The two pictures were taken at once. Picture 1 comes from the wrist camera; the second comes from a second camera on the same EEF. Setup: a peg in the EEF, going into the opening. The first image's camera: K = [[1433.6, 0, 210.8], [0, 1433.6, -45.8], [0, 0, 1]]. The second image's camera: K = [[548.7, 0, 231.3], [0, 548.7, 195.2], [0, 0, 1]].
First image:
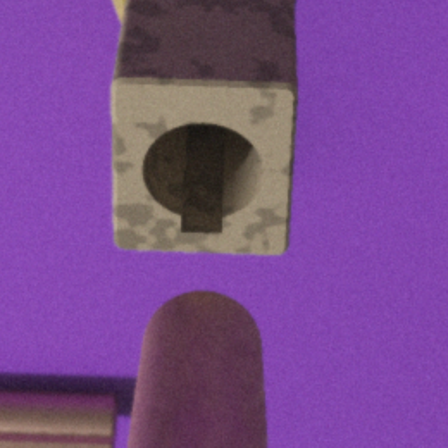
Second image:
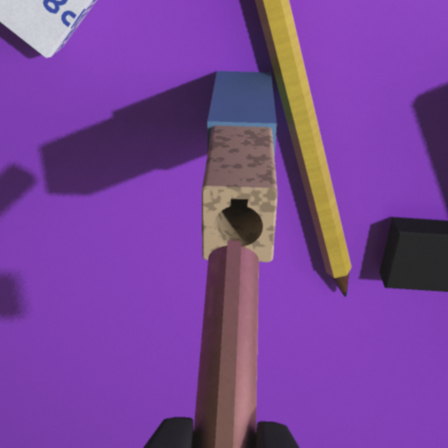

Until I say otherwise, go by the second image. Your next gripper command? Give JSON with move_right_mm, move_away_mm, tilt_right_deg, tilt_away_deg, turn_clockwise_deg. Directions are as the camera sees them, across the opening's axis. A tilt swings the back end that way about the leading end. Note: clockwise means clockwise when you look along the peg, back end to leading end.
{"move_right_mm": 0.7, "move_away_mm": 3.6, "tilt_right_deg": 0, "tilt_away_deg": -22, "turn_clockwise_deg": -1}
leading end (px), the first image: [202, 346]
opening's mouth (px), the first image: [202, 172]
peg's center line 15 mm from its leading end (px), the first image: [198, 438]
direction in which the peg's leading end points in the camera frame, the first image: [0.01, -0.13, 0.99]
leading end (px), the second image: [233, 258]
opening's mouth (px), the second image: [238, 226]
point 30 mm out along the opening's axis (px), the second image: [234, 326]
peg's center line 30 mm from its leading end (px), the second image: [224, 433]
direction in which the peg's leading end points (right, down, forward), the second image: [0.05, -0.77, 0.63]
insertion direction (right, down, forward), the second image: [0.03, -0.49, 0.87]
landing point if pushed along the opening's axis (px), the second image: [235, 211]
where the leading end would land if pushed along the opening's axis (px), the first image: [209, 206]
